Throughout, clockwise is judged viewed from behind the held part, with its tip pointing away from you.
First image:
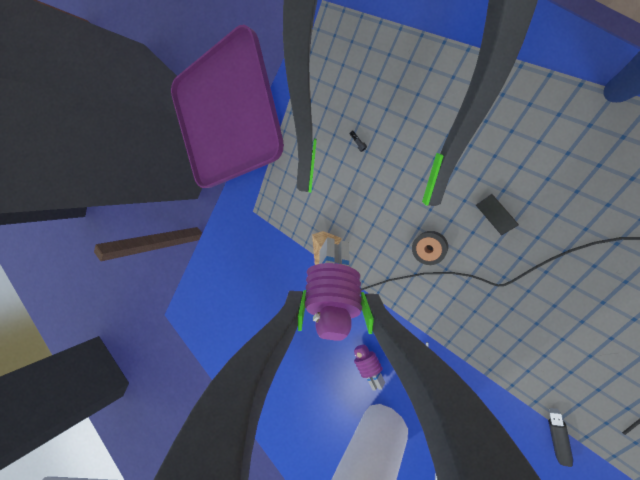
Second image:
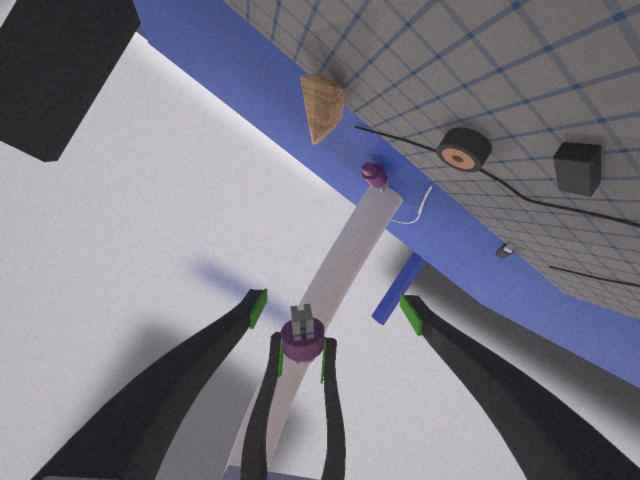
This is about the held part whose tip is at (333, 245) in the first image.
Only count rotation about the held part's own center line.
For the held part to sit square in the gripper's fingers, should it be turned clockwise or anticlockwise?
anticlockwise
